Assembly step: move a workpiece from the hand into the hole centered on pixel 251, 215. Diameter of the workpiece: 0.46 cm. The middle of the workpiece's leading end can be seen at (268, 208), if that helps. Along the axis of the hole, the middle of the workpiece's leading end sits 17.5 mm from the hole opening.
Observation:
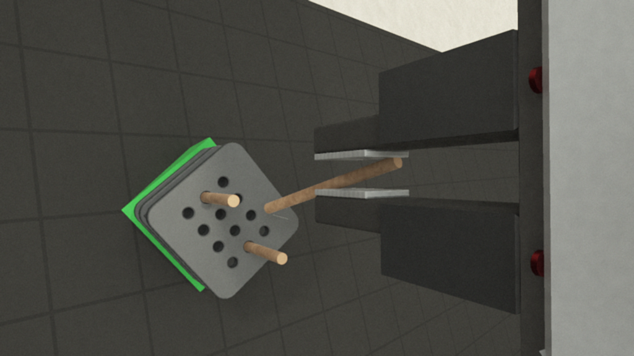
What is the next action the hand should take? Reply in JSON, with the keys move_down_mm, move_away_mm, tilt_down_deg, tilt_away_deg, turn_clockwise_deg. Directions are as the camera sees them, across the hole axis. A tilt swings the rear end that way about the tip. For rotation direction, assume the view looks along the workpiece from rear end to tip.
{"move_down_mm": 4.4, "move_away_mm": 0.1, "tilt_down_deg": 18, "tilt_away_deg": -11, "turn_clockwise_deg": 0}
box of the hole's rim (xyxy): [246, 210, 256, 220]
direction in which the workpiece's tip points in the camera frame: [-0.68, 0.27, 0.68]
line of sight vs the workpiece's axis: 40 degrees
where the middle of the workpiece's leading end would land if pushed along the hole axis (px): (253, 206)
